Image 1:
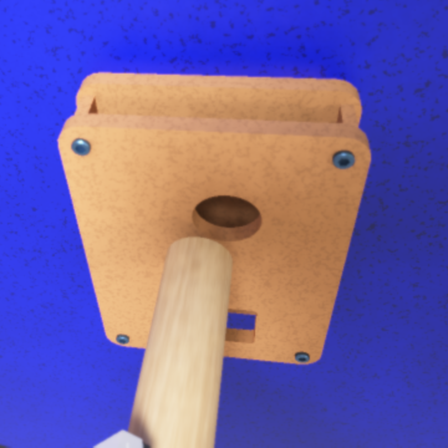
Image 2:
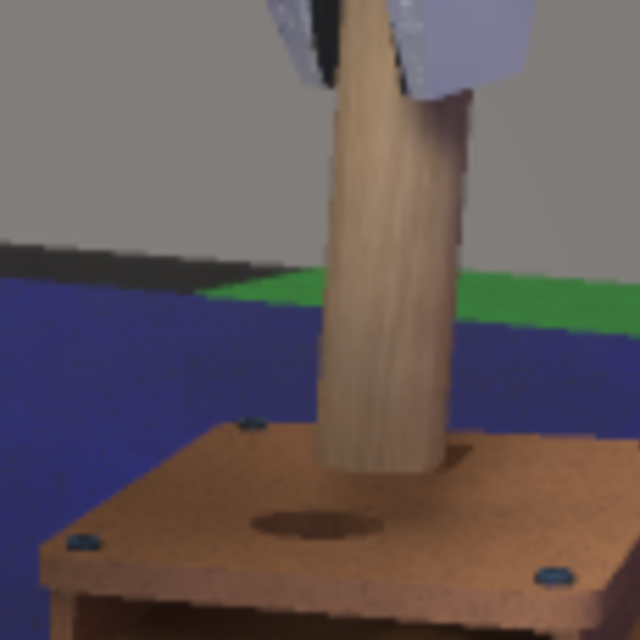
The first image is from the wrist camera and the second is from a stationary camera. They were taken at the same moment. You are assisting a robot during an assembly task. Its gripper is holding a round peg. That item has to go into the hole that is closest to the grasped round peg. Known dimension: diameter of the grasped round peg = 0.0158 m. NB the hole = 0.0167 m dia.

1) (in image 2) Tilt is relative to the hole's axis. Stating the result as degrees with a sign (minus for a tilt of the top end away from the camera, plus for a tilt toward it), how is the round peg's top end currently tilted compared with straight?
+3°
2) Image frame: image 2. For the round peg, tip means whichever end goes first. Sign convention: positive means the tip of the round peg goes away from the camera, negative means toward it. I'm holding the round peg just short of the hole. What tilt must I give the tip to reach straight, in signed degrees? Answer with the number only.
-3
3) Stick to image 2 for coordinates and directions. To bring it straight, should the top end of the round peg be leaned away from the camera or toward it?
Lean it 3 degrees away from the camera.
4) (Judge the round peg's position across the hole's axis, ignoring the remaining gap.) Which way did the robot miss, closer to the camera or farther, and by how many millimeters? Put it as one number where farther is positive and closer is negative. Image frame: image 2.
+4.7 mm
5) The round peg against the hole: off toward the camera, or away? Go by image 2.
away
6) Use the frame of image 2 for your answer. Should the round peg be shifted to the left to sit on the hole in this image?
Yes
